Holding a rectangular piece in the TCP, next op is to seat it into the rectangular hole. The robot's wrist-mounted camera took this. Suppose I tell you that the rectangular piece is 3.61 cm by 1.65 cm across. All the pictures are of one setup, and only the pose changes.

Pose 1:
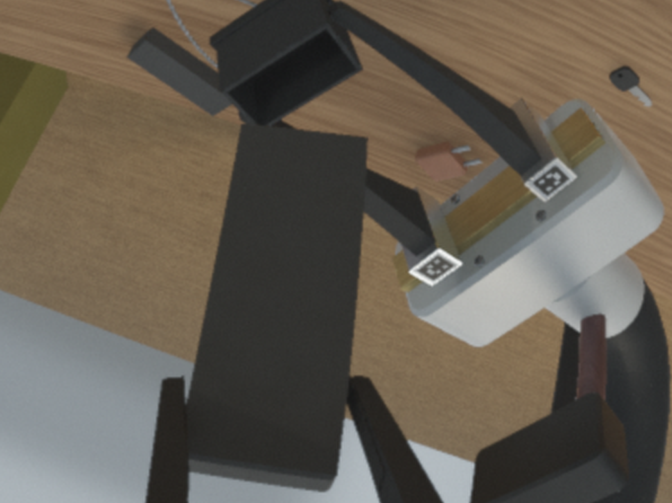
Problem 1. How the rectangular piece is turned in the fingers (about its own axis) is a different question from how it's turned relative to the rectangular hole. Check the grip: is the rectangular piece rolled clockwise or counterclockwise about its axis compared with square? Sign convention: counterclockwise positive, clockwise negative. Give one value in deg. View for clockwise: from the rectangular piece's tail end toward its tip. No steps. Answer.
8
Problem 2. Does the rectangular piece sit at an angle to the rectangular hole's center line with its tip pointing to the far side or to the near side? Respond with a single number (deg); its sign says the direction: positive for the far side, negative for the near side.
-10
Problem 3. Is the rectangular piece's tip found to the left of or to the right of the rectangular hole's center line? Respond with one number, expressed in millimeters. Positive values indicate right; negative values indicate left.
-1.1
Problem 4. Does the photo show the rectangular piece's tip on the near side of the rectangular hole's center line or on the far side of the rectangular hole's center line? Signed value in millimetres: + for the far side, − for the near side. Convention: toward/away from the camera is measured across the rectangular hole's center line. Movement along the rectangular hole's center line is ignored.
4.4
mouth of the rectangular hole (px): [292, 80]
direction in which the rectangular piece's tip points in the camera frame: [0.20, -0.88, 0.43]

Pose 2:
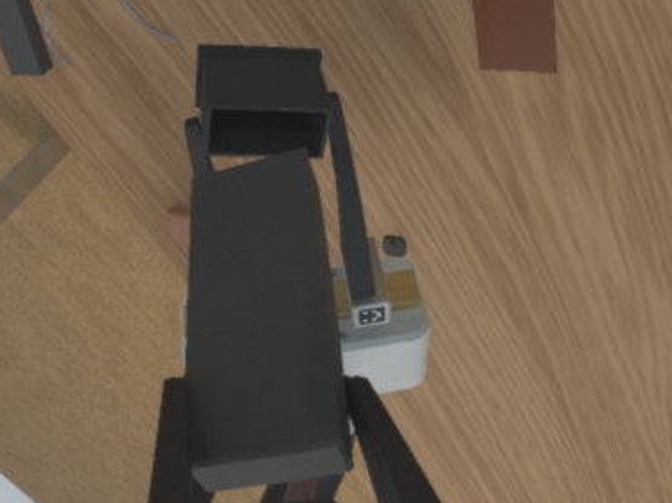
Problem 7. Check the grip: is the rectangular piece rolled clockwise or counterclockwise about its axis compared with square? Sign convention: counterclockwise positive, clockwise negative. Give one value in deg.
24
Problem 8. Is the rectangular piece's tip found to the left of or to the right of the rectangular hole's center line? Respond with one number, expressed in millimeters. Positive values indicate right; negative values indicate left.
-6.1
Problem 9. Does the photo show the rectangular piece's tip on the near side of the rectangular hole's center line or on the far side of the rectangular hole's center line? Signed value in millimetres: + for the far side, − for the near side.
0.8
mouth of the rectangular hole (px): [267, 133]
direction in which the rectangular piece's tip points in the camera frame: [0.05, -0.78, 0.63]

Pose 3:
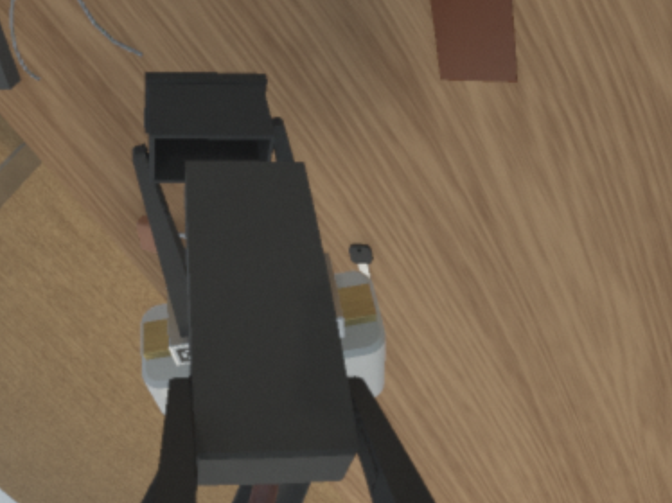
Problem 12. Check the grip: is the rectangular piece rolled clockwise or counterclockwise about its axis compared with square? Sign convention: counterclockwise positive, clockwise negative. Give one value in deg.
1
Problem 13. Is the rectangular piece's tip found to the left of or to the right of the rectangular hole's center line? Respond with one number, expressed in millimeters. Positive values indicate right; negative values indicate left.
9.3
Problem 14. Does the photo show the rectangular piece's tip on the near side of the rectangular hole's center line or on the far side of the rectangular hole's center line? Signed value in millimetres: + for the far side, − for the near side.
-7.2
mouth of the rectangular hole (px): [211, 160]
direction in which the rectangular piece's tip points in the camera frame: [0.00, -0.78, 0.63]

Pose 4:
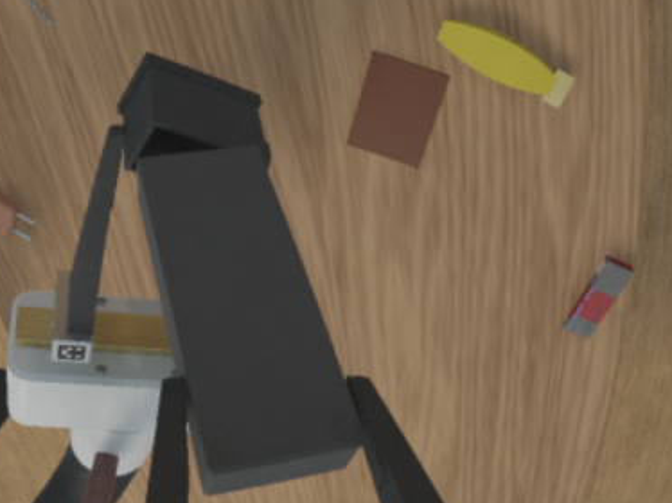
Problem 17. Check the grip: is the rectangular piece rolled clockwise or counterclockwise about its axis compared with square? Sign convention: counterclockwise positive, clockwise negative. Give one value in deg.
0
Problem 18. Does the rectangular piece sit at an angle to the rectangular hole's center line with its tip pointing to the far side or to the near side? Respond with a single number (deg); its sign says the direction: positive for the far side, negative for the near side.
-4
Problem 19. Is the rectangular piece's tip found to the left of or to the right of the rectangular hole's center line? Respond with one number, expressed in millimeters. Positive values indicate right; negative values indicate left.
-0.8
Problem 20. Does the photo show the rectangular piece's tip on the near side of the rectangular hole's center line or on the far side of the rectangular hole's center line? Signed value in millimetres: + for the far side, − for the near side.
-6.5
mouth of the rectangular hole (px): [197, 165]
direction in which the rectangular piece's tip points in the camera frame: [-0.18, -0.81, 0.56]

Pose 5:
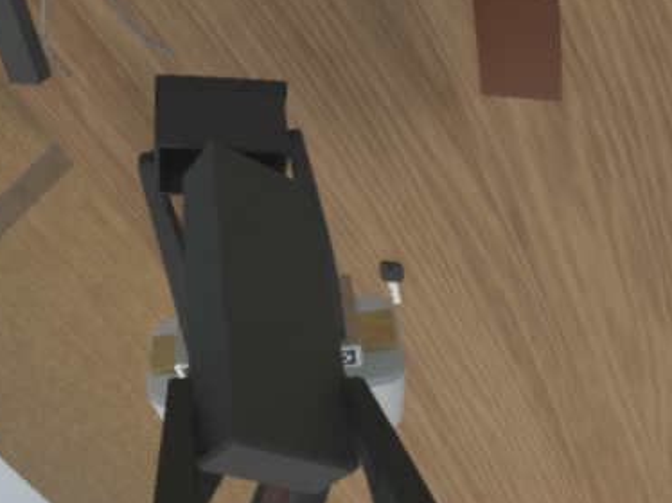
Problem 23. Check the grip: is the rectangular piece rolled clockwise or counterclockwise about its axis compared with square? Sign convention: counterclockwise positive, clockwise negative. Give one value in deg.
-29
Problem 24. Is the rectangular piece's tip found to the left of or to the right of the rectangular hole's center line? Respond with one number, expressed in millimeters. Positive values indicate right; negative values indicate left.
8.0
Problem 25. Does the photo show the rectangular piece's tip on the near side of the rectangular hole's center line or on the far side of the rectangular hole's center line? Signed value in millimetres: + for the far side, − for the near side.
1.0
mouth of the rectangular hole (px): [220, 173]
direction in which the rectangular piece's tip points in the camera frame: [0.00, -0.78, 0.63]

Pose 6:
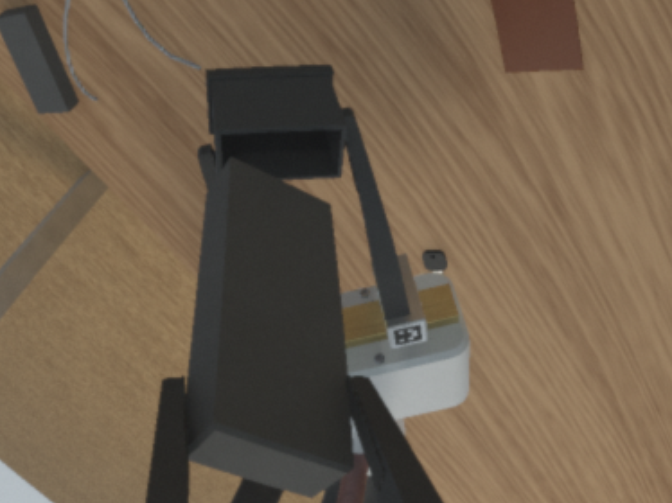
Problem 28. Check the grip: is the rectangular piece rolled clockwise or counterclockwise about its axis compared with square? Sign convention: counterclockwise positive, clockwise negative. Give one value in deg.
-24
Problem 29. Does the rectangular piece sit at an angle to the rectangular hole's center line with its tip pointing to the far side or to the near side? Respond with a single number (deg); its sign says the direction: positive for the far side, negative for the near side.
4
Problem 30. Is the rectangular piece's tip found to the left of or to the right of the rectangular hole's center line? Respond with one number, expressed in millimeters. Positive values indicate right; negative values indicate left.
-6.3
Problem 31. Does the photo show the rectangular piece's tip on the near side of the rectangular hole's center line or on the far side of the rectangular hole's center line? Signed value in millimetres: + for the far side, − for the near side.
7.2
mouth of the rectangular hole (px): [281, 155]
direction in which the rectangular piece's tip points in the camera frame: [0.10, -0.71, 0.69]

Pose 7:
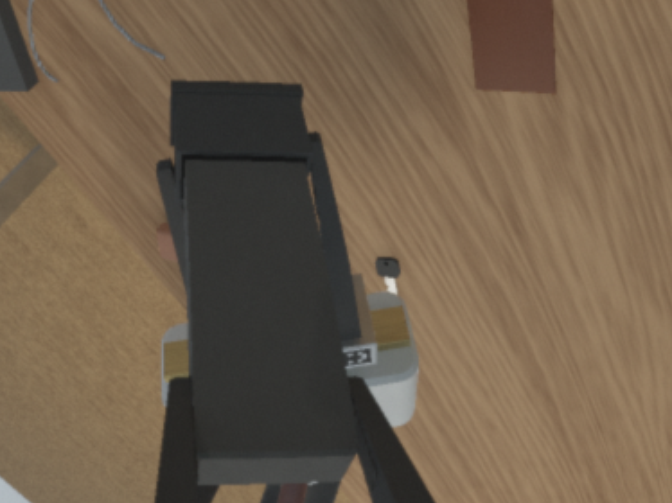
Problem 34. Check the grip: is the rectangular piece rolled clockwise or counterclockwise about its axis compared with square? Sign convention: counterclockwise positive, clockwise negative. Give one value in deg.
0
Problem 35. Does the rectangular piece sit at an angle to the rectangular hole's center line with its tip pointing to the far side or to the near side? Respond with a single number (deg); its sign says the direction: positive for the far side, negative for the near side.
0
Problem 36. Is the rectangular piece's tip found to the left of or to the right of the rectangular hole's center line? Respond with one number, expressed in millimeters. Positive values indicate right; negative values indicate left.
0.0
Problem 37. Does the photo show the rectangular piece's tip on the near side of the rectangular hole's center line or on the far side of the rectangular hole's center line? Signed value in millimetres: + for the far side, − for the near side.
0.0
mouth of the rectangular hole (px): [242, 178]
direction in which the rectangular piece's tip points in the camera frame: [0.00, -0.78, 0.63]
